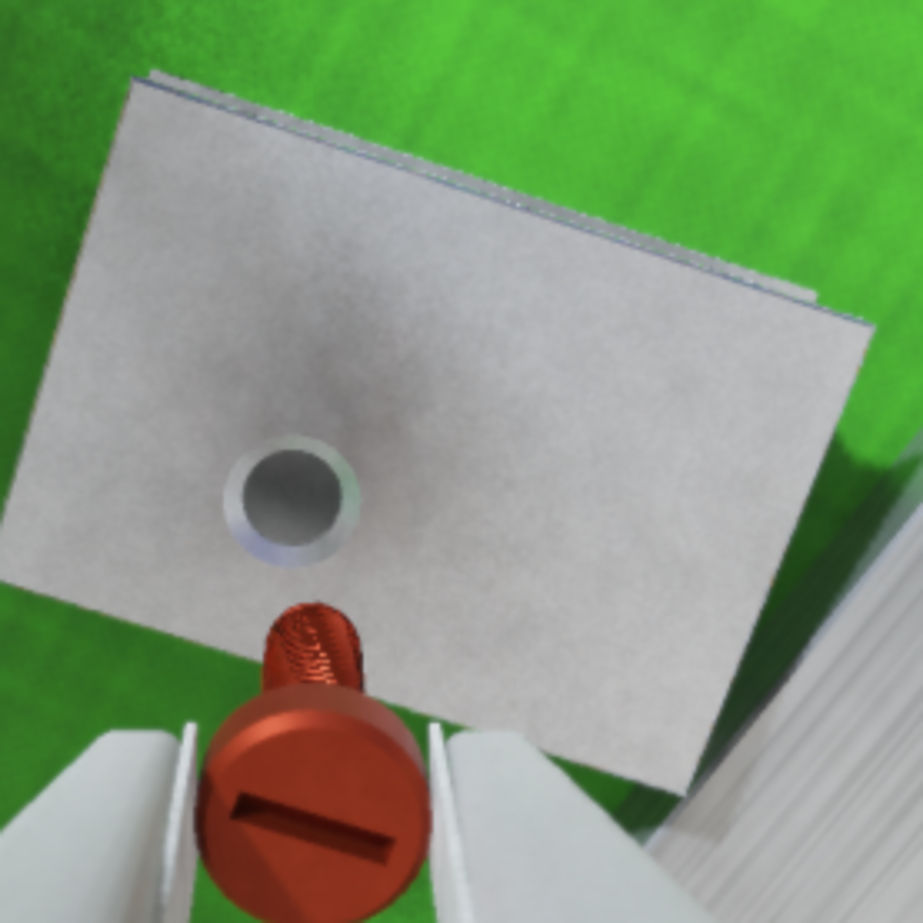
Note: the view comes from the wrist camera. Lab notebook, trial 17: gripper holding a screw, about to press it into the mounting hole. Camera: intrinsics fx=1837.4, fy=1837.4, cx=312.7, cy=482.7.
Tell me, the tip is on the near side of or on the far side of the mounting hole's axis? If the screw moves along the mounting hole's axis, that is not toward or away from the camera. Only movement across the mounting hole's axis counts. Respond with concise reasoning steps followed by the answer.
Tip at [312, 646], mounting hole at [292, 502]
Gap along the axis ≈ 20.3 mm
Pushed straight in, it lands at [312, 573]
Its miss has a component of 71.2 px to the far side
Scale that way ≈ 10.54 px/mm
Offset = 71.2 / 10.54 = 6.8 mm
Final answer: Far side
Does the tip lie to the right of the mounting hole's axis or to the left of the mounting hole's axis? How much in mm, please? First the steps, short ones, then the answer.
Tip at [312, 646], mounting hole at [292, 502]
Gap along the axis ≈ 20.3 mm
Pushed straight in, it lands at [312, 573]
Its miss has a component of 22.2 px right
Scale that way ≈ 10.95 px/mm
Offset = 22.2 / 10.95 = 2.0 mm
Final answer: Right, 2.0 mm
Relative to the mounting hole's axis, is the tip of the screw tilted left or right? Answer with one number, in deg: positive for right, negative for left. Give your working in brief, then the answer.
Tip at [312, 646]
30 mm back along its center line: [313, 798]
If it were straight, that would be at [313, 798]
The difference has a component of 0.2 px right
At about 15.33 px/mm, that's 0.2 / 15.33 = 0.0 mm
Its tail end leans asin(0.0 / 30) = 0° that way
Final answer: 0
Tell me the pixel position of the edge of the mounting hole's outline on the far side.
[291, 550]
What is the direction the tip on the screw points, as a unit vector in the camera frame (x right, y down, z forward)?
[0.00, -0.24, 0.97]
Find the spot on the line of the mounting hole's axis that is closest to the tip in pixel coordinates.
[289, 566]
